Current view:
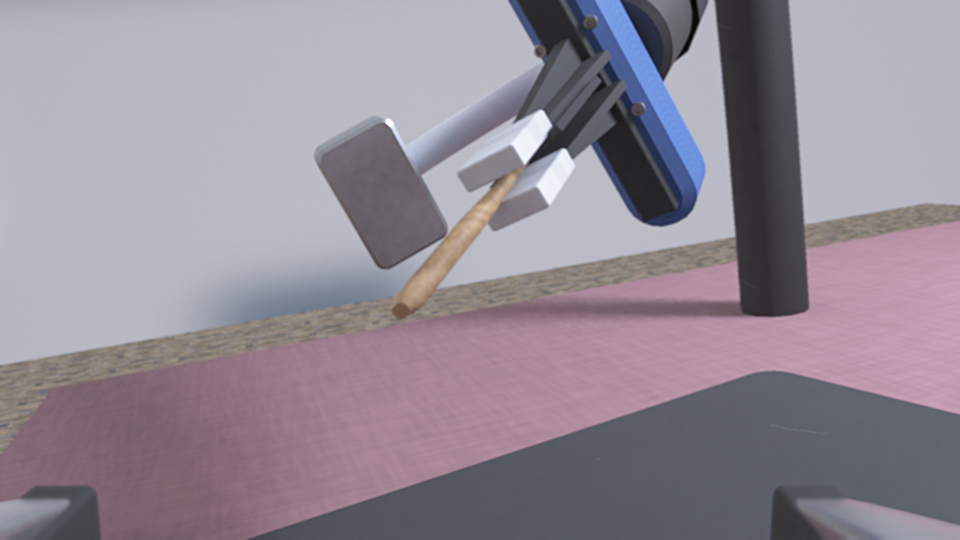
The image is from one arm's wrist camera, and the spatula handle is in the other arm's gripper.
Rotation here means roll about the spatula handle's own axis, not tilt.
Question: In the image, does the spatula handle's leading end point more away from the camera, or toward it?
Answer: Toward

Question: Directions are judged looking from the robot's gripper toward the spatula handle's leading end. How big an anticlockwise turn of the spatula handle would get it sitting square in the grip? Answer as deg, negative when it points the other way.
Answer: 15

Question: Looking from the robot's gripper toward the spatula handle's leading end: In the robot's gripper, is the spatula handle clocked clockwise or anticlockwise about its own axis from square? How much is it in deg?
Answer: Clockwise, 15°

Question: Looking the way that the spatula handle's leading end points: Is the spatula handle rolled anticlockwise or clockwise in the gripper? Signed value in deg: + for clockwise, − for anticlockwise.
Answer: 15
